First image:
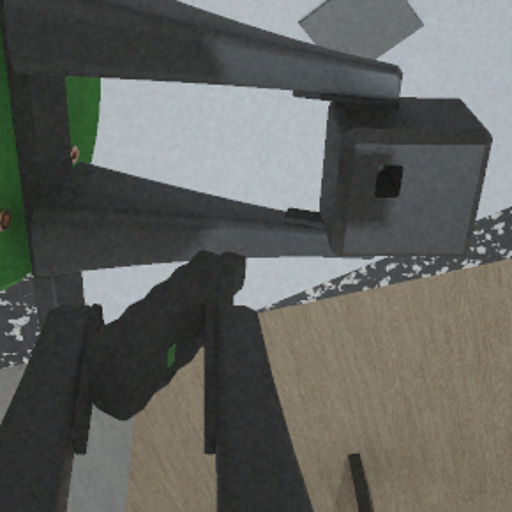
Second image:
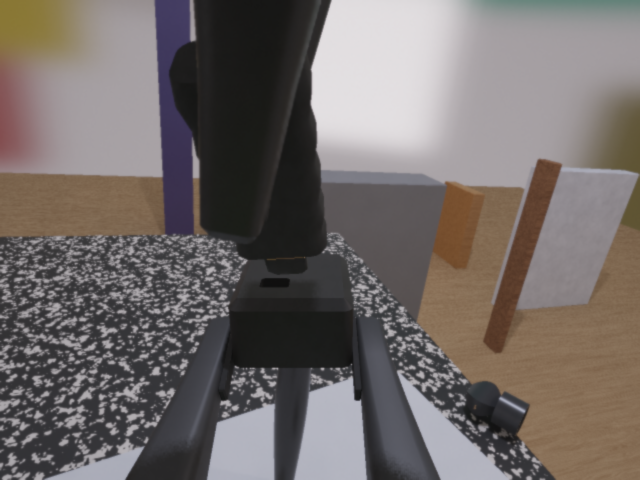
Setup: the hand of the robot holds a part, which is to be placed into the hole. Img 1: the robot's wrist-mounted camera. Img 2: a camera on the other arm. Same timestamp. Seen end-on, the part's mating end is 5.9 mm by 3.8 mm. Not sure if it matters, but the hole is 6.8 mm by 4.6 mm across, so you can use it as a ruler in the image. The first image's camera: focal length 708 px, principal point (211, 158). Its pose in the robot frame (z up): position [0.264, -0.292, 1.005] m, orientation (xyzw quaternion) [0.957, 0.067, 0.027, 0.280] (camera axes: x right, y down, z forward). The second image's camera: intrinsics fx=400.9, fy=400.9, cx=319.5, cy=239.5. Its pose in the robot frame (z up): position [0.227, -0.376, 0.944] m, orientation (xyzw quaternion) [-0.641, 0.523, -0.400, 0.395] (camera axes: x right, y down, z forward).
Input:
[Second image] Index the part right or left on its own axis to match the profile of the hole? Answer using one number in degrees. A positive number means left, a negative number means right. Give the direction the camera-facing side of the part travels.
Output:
0
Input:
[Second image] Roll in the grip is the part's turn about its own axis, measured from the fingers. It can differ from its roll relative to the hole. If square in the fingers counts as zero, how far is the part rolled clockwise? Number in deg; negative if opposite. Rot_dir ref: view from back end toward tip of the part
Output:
+1
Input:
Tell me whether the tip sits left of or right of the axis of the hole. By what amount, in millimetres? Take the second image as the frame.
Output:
Right, 3 mm
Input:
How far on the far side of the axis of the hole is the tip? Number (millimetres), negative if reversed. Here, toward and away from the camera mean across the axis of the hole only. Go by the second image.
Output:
-28
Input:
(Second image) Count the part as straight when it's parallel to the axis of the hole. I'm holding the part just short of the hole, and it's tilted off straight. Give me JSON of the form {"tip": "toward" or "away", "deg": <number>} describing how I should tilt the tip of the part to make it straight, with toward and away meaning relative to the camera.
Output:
{"tip": "toward", "deg": 32}
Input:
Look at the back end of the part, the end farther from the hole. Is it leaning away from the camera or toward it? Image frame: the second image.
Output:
Toward it
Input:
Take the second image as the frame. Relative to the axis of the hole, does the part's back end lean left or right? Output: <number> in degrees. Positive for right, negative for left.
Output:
-7
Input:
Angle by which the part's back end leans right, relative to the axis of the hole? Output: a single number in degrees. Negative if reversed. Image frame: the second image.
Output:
-7
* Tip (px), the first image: (238, 265)
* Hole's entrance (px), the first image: (388, 181)
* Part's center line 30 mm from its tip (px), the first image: (124, 367)
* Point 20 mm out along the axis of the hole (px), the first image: (418, 243)
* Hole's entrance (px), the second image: (274, 282)
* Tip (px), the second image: (289, 266)
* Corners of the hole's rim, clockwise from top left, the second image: (261, 278), (290, 278), (288, 287), (258, 287)
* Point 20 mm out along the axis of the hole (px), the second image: (270, 199)
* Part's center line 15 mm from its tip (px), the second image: (273, 200)
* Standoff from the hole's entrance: 18 mm
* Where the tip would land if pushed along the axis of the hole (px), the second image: (292, 361)
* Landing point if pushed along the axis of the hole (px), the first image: (234, 209)
